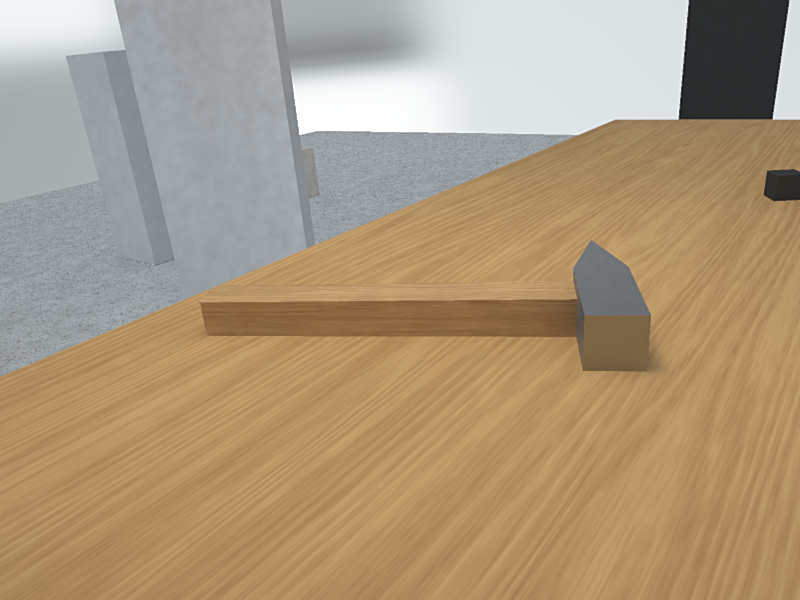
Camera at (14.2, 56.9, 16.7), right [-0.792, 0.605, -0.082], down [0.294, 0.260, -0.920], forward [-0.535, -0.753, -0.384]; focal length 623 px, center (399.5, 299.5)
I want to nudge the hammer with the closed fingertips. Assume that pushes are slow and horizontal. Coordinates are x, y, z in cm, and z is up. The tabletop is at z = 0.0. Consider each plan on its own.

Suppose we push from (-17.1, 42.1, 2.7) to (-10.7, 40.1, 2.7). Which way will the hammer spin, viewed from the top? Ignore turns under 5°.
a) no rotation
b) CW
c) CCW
b

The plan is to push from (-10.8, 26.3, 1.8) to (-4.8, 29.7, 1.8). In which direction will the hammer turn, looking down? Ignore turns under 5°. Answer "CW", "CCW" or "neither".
CCW

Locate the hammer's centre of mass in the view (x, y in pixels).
(577, 305)

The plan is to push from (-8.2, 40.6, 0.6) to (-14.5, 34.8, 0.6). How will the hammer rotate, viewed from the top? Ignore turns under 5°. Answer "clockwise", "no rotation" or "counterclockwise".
no rotation

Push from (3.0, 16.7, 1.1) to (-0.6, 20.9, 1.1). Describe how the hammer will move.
It slides along with almost no turn.

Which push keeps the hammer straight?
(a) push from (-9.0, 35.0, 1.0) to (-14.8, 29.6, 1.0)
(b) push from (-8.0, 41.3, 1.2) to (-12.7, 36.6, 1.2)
(b)
